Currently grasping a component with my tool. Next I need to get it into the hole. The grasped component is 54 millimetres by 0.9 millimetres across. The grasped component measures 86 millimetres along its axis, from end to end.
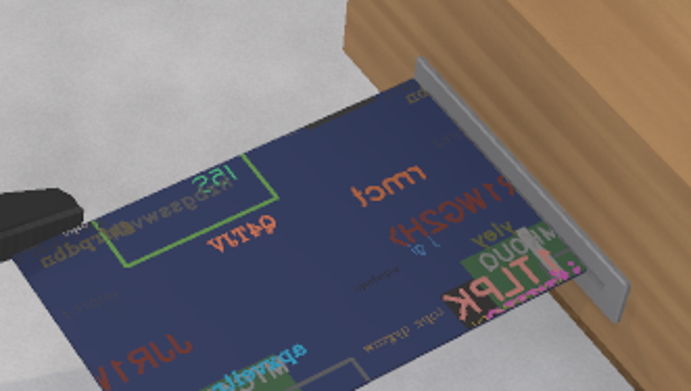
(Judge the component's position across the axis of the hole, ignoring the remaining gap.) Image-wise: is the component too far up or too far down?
Too far up
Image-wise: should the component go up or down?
Down
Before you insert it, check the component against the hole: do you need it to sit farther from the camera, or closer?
Farther
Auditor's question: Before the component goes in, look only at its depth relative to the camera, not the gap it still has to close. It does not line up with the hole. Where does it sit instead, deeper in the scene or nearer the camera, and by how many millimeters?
Nearer the camera, 3.0 mm
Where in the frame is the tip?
[497, 170]
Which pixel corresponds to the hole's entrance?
[511, 186]
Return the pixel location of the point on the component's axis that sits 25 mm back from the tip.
[385, 223]
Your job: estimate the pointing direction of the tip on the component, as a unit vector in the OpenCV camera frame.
[0.84, -0.41, 0.37]
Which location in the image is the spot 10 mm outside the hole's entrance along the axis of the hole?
[468, 207]
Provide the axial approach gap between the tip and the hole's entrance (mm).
2.9
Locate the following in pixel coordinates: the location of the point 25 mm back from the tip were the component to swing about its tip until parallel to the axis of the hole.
[385, 223]
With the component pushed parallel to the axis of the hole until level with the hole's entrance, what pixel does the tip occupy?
[509, 164]
